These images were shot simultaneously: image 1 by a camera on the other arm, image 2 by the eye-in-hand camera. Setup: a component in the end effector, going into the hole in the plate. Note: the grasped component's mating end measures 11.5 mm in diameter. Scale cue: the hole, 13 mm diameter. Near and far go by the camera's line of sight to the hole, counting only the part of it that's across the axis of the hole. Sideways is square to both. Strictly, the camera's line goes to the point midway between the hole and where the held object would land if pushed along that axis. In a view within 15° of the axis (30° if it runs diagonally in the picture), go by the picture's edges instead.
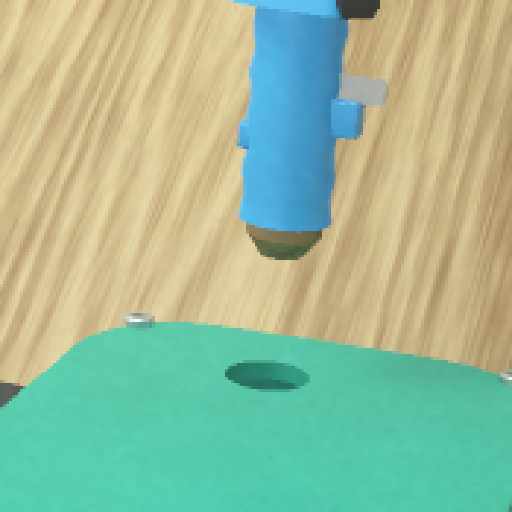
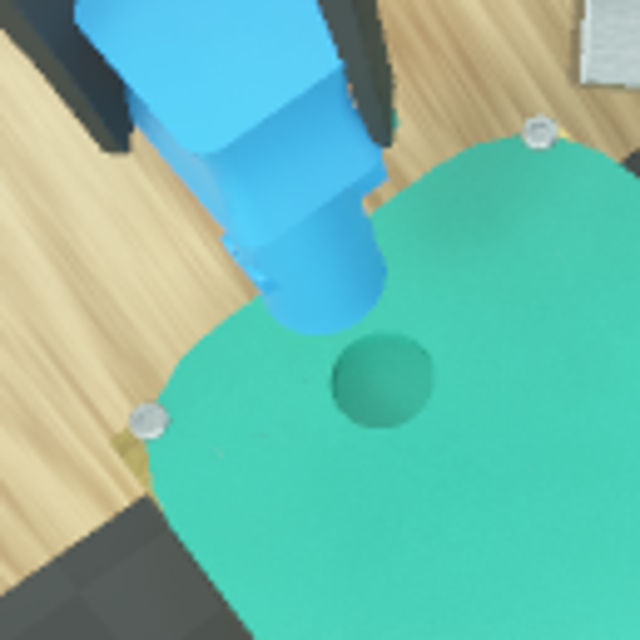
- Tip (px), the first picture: (281, 254)
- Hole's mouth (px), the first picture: (267, 375)
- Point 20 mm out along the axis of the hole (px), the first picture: (277, 250)
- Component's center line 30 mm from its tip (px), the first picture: (298, 60)
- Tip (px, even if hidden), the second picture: (332, 297)
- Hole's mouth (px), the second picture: (382, 379)
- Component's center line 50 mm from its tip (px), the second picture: (224, 62)
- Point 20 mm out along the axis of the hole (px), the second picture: (355, 316)
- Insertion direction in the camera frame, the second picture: [0.03, 0.41, 0.91]
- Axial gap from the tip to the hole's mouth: 18.1 mm
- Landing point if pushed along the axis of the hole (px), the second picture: (359, 355)
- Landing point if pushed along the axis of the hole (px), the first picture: (272, 366)
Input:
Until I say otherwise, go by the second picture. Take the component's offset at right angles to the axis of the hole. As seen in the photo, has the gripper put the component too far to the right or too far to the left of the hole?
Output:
It has put it too far to the left.
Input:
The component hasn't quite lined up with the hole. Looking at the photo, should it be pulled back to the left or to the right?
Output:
It should be pulled back to the right.
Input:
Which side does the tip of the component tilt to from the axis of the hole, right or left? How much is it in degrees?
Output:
Right, 0.2°
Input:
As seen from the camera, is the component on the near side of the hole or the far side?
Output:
far
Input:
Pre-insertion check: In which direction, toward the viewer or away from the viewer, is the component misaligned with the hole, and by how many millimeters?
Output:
Away from the viewer, 4.2 mm
